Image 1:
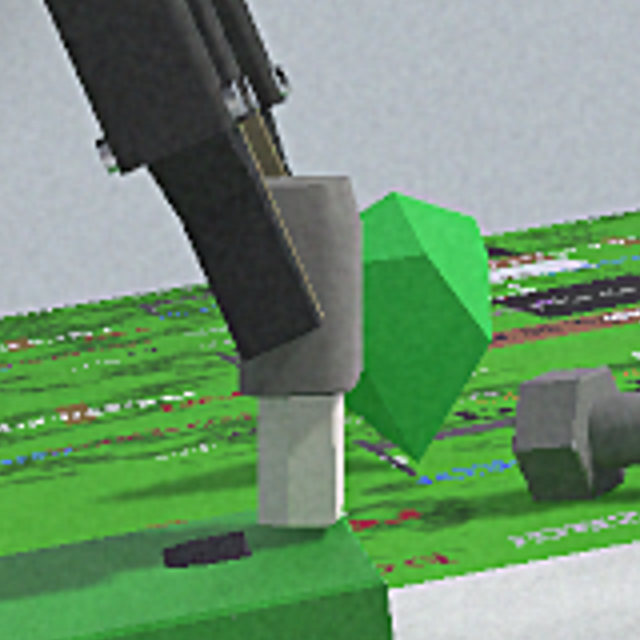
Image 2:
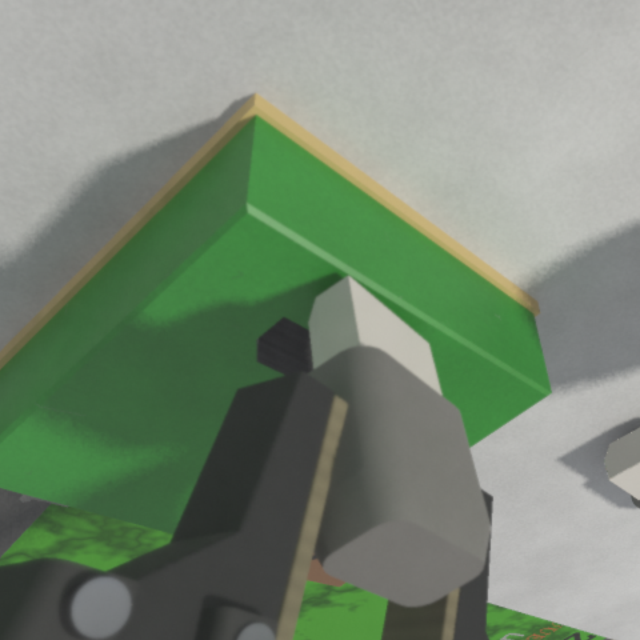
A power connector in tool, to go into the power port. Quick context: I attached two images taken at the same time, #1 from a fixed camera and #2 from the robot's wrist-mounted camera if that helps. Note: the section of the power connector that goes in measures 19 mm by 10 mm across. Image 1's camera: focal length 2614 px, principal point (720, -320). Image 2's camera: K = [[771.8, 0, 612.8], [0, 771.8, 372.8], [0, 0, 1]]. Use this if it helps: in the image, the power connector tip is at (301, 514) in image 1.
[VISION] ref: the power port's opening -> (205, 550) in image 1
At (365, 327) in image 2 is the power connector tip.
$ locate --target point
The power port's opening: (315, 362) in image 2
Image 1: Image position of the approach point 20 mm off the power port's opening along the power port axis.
(188, 395)

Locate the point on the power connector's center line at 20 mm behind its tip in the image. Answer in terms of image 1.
(301, 359)

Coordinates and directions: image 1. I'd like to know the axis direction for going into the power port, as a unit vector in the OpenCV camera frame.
[0.14, 0.98, -0.11]

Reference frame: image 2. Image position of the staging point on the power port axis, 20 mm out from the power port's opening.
(313, 463)

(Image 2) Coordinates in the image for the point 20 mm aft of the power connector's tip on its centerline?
(382, 422)

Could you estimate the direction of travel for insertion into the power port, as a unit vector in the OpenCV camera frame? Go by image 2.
[-0.23, -0.75, 0.62]

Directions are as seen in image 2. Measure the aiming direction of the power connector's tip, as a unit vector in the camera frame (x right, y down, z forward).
[-0.32, -0.70, 0.64]

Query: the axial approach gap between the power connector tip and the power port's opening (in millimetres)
2.2

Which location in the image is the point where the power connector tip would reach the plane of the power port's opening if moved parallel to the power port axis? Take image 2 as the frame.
(364, 317)

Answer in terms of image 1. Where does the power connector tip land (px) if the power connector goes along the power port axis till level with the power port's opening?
(303, 531)

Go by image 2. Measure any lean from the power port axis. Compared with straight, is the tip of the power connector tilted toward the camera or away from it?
The tip is tilted 4° away from the camera.

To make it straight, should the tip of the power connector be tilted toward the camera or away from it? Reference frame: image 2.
The tip should be tilted 4° toward the camera.

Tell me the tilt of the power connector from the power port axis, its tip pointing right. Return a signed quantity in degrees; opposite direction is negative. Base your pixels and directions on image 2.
-5

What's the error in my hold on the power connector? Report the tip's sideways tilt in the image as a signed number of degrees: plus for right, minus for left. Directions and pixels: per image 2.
-5°

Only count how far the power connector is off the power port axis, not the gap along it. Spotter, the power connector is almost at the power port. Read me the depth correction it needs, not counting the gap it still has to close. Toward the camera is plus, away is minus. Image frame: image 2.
-10.4 mm

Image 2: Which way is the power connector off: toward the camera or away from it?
Toward the camera, 10.4 mm.

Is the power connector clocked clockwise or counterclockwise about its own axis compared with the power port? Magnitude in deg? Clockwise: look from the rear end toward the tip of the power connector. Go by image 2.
10° clockwise

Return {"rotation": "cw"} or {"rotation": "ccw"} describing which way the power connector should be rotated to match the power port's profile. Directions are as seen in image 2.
{"rotation": "ccw"}
